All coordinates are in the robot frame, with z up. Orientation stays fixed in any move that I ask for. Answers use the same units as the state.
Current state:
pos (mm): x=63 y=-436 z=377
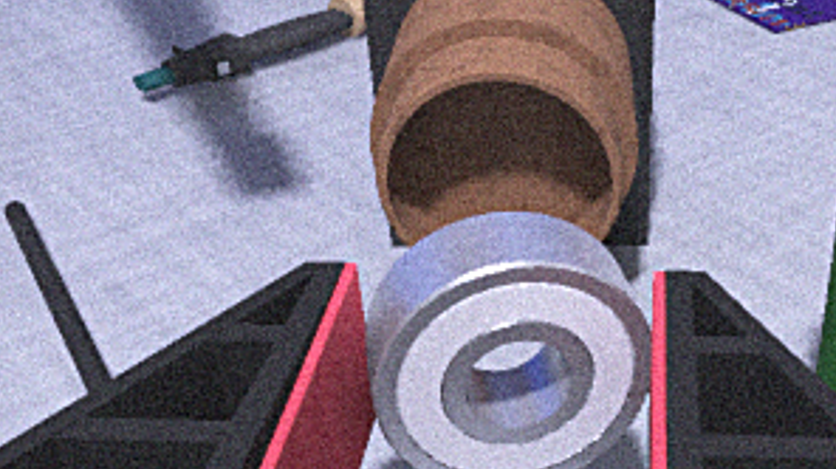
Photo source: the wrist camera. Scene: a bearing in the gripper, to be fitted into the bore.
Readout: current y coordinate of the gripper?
-436 mm
